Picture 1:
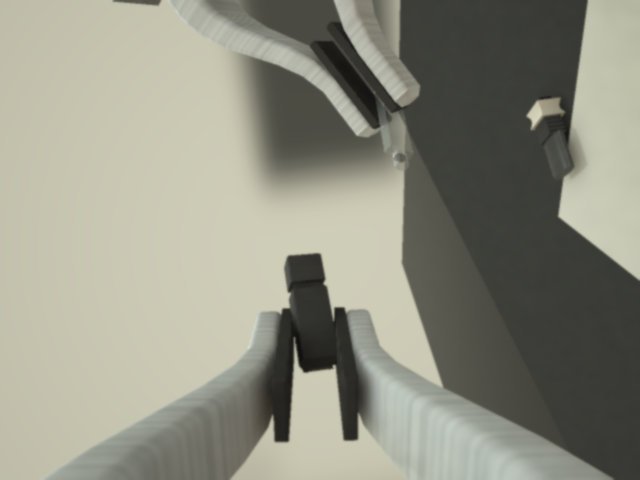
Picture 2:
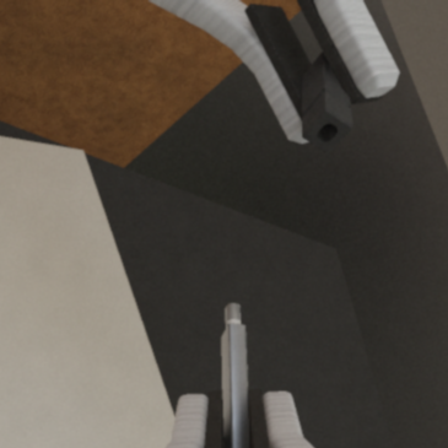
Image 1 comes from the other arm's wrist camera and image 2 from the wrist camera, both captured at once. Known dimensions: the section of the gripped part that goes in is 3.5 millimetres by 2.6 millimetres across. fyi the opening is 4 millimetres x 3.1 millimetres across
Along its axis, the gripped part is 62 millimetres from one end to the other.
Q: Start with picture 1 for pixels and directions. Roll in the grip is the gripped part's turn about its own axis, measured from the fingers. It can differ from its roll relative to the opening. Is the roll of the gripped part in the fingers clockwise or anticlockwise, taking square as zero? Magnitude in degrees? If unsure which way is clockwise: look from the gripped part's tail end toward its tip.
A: 13° clockwise
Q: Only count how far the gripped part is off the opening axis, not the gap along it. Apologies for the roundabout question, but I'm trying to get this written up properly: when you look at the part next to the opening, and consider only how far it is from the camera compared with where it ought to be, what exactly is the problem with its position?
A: It's too far from the camera
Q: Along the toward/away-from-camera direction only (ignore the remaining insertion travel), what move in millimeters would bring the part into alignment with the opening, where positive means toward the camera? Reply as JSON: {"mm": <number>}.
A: {"mm": 9.7}
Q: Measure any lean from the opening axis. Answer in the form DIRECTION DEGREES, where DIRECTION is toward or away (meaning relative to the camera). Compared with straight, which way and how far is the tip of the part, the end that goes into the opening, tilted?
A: toward 16
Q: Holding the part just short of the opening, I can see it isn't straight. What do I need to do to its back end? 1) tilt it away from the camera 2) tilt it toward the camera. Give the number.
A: 2
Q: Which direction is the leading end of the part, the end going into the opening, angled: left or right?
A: left
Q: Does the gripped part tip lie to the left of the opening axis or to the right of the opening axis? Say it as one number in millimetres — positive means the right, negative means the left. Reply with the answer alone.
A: 27.8
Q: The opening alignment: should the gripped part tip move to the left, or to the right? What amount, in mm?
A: 27.8 mm left
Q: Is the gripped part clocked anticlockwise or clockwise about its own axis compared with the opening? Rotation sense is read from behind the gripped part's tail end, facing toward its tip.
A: Anticlockwise
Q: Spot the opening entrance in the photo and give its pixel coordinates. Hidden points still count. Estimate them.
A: (301, 259)
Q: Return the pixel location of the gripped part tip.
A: (401, 166)
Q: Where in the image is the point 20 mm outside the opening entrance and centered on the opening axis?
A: (289, 183)
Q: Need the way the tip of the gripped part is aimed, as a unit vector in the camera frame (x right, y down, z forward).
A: [0.02, 0.77, -0.64]
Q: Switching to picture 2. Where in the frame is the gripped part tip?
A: (232, 306)
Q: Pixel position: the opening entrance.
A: (327, 132)
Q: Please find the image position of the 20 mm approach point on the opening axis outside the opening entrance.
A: (331, 201)
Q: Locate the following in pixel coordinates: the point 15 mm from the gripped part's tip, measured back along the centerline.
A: (234, 381)
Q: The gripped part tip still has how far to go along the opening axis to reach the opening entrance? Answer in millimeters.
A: 23.1 mm
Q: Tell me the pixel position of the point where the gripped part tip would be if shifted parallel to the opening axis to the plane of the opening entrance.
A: (240, 226)
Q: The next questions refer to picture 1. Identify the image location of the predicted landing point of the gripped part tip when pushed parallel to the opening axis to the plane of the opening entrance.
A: (426, 248)
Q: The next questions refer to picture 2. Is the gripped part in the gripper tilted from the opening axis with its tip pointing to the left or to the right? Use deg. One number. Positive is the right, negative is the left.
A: -5
